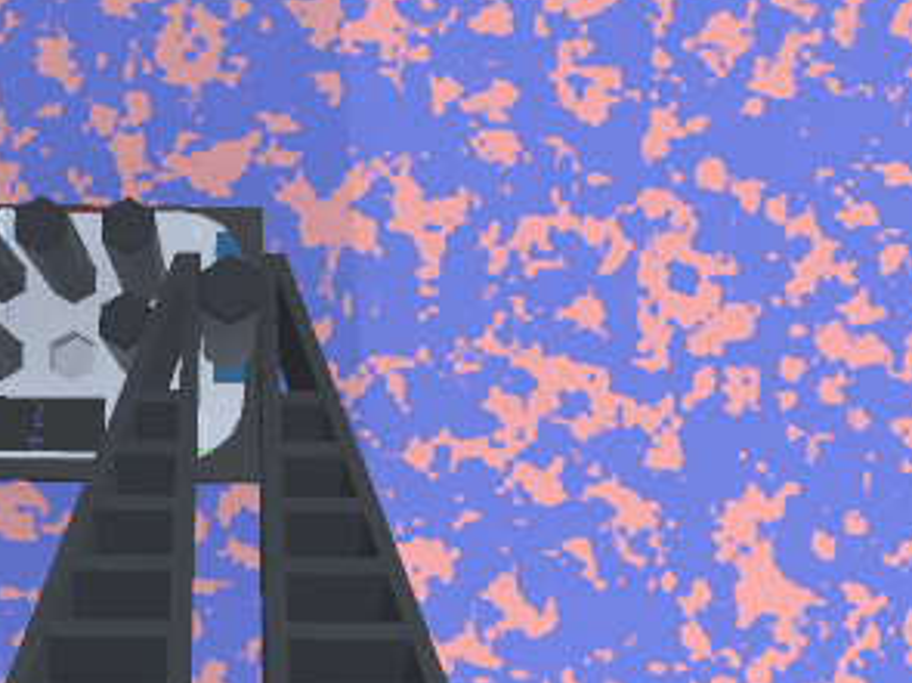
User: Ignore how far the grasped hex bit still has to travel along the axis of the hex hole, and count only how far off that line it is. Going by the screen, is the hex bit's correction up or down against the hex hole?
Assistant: The correction is up on the screen.
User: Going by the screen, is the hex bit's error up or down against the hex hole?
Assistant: The error is down on the screen.
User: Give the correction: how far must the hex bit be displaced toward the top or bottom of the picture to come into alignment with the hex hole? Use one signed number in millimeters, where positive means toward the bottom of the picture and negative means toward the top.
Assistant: -0.8 mm
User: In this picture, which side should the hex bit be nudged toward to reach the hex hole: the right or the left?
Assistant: It should be nudged toward the left.
